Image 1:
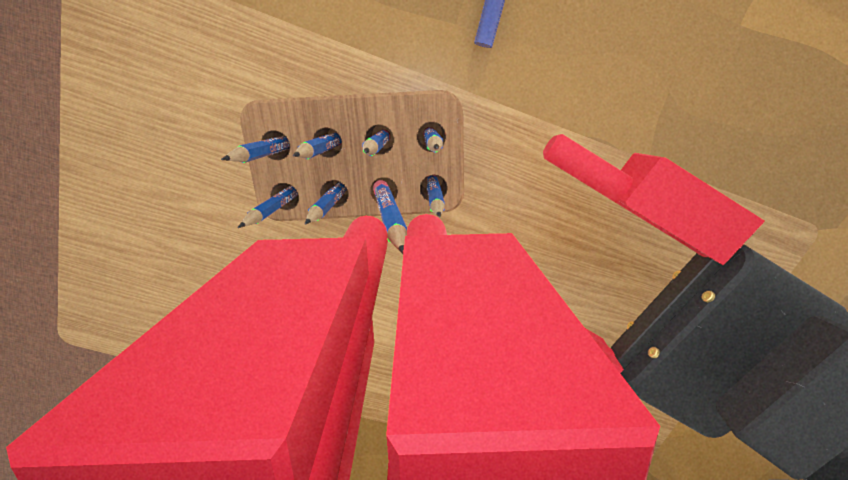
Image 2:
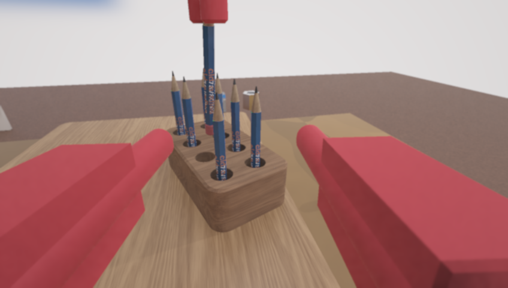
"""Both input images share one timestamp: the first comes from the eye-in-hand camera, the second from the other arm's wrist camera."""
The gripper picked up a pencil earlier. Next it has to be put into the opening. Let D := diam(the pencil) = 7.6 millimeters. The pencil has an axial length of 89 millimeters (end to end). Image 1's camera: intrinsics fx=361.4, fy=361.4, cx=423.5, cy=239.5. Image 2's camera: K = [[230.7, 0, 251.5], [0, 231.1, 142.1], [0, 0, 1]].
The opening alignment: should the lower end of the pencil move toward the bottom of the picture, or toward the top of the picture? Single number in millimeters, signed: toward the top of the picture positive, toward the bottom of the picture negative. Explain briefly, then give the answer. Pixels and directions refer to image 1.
Leading end at (380,187), opening at (384,191)
Gap along the axis ≈ 18.3 mm
Pushed straight in, it lands at (383,180)
Its miss has a component of 10.5 px toward the top of the picture
Scale that way ≈ 1.79 px/mm
Offset = 10.5 / 1.79 = 5.9 mm
Answer: -5.9
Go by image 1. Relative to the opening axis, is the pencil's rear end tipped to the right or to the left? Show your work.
Leading end at (380,187)
50 mm back along its center line: (390,214)
If it were straight, that would be at (368,214)
The difference has a component of 22.0 px to the right
At about 2.67 px/mm, that's 22.0 / 2.67 = 8.2 mm
Its rear end leans asin(8.2 / 50) = 9° that way, so its leading end points to the left
Answer: right
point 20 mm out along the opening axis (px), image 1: (380,199)
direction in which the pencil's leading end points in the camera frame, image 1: [-0.18, -0.34, 0.92]
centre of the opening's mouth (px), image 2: (205,156)
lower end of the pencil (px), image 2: (210,133)
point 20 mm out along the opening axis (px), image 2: (202,132)
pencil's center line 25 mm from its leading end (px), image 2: (210,102)
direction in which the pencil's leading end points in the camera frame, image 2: [-0.09, 0.82, 0.57]
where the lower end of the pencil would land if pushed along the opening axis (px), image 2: (212,154)
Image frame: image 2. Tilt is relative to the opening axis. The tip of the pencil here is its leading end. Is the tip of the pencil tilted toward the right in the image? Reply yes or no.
no
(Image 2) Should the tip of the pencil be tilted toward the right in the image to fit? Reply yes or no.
yes
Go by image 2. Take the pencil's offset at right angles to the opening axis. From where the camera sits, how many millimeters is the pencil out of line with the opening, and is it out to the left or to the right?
5.6 mm, to the right
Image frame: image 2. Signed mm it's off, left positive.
-5.6 mm
